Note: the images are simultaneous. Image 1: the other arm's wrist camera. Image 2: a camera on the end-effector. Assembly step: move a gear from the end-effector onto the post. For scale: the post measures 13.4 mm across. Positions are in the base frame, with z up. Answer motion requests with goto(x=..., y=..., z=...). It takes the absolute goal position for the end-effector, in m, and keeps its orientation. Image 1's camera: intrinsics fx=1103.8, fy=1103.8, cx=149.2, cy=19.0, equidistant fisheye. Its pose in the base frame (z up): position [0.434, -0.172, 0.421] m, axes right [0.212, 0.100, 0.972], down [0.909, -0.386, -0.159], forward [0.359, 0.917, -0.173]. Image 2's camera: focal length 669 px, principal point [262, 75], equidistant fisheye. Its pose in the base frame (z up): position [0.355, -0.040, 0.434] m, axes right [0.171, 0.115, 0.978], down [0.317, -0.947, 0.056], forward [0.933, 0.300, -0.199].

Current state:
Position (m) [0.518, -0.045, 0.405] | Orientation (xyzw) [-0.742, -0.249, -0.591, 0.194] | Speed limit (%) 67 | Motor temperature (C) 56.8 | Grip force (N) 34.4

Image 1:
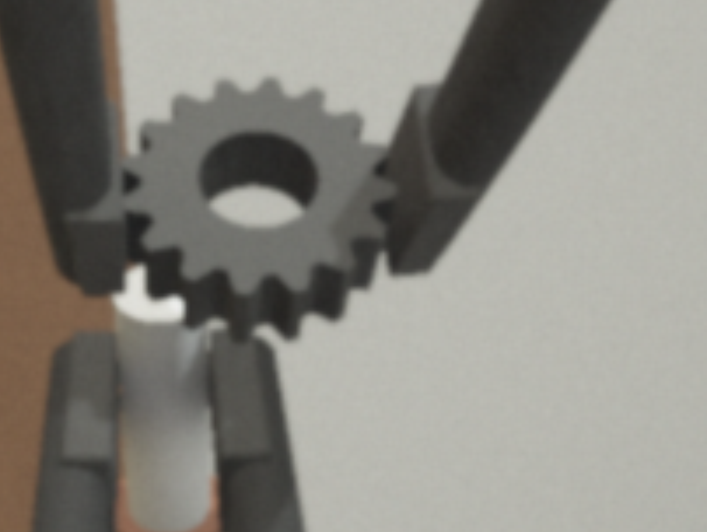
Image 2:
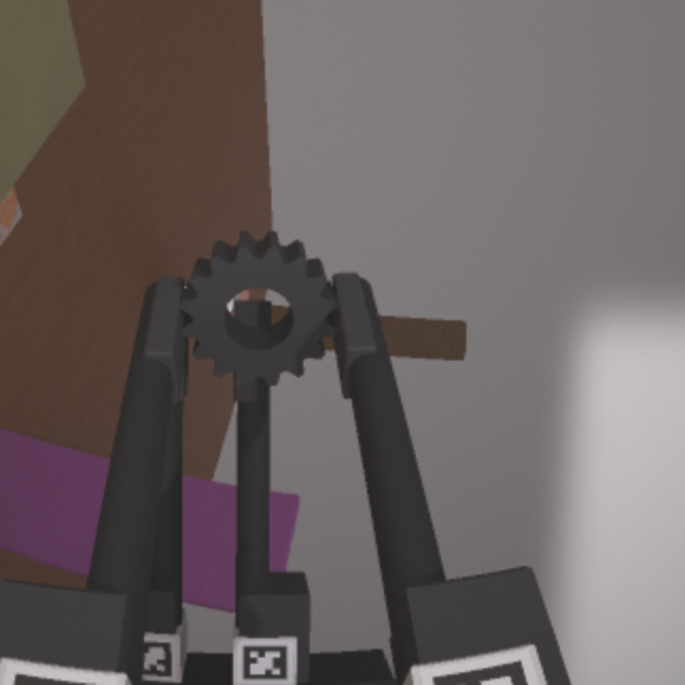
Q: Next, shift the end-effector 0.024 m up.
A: goto(x=0.518, y=-0.045, z=0.429)
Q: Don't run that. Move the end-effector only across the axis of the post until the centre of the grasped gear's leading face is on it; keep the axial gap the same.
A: goto(x=0.516, y=-0.047, z=0.392)
